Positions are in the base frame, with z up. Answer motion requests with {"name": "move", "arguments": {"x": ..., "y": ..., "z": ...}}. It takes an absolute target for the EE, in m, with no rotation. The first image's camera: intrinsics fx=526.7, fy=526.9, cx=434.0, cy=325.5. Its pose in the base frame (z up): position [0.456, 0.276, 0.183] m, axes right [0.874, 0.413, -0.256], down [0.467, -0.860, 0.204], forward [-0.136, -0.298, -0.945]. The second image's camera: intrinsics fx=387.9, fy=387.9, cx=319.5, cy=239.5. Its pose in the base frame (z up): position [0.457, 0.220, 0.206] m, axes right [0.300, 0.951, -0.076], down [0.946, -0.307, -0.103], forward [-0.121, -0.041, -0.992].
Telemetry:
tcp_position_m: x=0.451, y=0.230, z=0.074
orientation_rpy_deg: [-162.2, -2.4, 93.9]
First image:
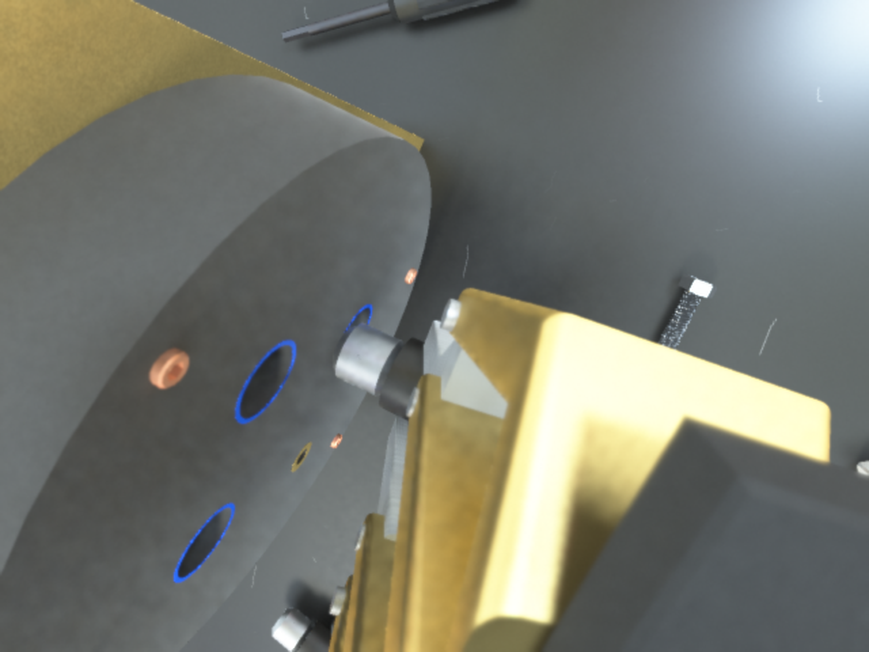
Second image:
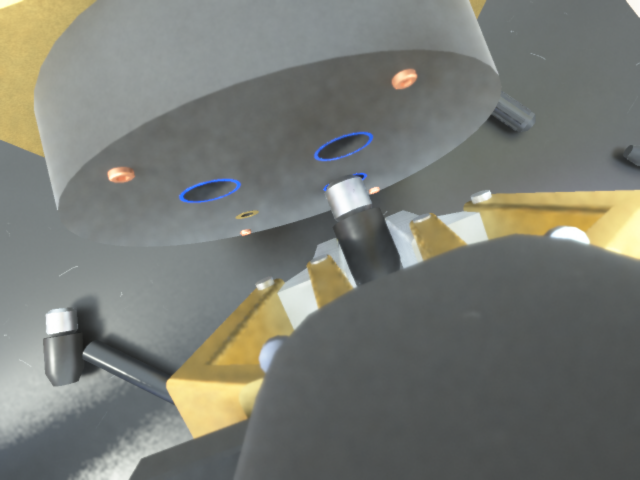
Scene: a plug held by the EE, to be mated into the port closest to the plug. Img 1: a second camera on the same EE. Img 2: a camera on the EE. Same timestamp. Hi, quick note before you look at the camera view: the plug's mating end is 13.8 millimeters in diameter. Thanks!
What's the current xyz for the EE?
x=0.451, y=0.230, z=0.074
